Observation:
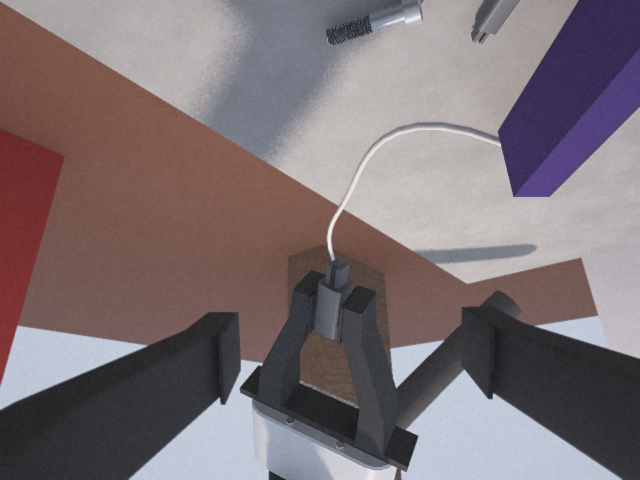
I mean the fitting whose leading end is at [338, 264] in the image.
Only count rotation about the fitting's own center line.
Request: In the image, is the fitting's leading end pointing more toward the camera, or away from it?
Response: Toward

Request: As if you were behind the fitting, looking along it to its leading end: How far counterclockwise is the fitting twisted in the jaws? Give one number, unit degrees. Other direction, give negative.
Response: 8.1

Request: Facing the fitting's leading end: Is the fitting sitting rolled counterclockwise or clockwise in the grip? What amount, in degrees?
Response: Clockwise, 8.1°

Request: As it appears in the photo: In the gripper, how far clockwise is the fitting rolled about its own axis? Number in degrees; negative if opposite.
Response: 8.1
